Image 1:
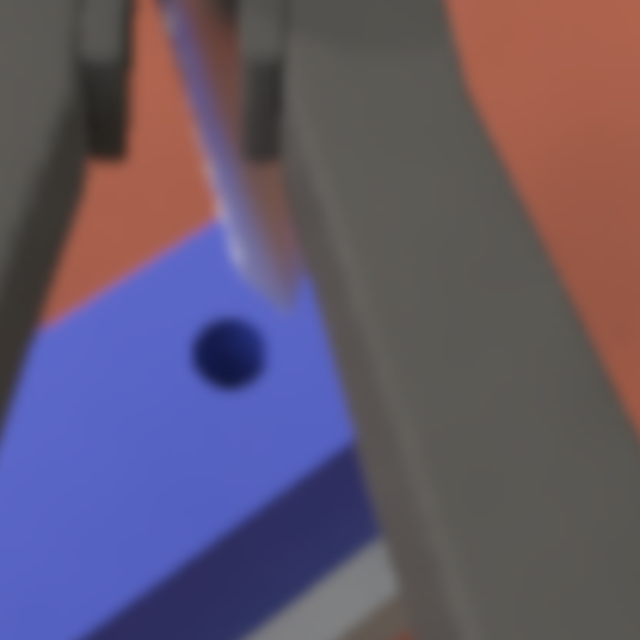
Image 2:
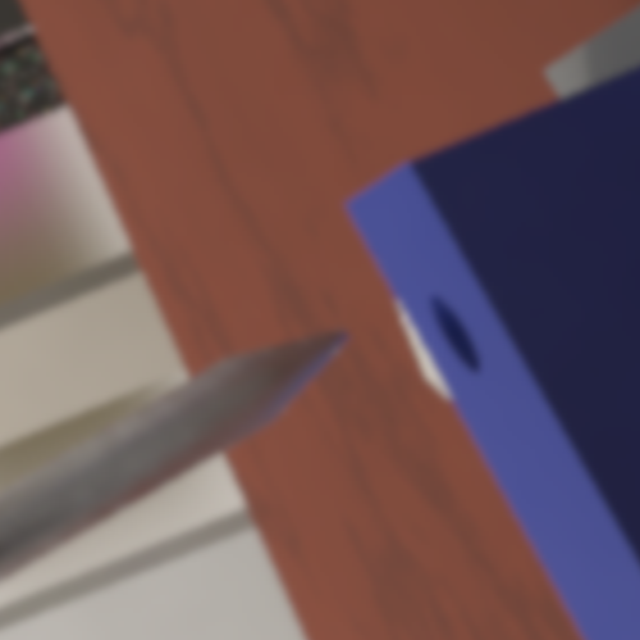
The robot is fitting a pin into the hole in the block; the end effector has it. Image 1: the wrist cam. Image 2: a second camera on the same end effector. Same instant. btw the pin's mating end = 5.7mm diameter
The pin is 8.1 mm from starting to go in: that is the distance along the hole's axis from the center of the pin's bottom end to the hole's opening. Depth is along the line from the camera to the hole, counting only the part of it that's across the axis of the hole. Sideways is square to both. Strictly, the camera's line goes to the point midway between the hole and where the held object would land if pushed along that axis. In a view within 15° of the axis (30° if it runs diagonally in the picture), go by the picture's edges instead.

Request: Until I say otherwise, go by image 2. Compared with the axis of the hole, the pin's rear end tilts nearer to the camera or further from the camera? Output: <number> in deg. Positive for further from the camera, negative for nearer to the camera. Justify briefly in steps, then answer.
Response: If it were straight, the pin would be seen about 78° from end-on
It's seen about 84° from end-on
Its rear end leans 84 - 78 = 6° further from the camera, so its tip points nearer to the camera
Answer: 6
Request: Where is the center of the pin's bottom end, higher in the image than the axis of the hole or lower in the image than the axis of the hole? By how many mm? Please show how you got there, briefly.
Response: Tip at (346, 332), hole at (455, 333)
Gap along the axis ≈ 8.1 mm
Pushed straight in, it lands at (446, 291)
Its miss has a component of 43.0 px toward the top of the picture
Scale that way ≈ 14.08 px/mm
Offset = 43.0 / 14.08 = 3.1 mm
Answer: 3.1 mm higher
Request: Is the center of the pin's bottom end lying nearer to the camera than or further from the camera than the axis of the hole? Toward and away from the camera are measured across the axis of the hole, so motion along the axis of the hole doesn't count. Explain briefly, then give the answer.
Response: Image 2: tip at (346, 332), hole at (455, 333)
Image 1: tip at (289, 312), hole at (229, 353)
Let g be the gap along the axis, d the offset away from image 2's camera, and s the offset downward in image 2
s ≈ -3.1 mm
In image 2 it looks 6.9 mm out along the axis: 0.97 g + 0.26 d = 6.9
In image 1 it looks 4.7 mm across the axis (right is positive): -0.61 d - 0.79 s = 4.7
Solving: g = 8.1 mm, d = -3.7 mm
Answer: Nearer
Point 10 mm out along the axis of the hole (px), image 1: (229, 286)
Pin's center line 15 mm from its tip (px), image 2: (177, 432)
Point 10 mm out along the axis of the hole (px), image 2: (334, 382)
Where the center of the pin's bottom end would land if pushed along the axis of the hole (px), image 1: (287, 365)
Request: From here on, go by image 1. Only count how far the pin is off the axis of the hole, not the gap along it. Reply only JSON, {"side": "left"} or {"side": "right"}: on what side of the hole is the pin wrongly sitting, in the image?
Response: {"side": "right"}
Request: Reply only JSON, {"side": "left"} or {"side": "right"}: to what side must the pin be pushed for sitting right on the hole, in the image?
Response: {"side": "left"}
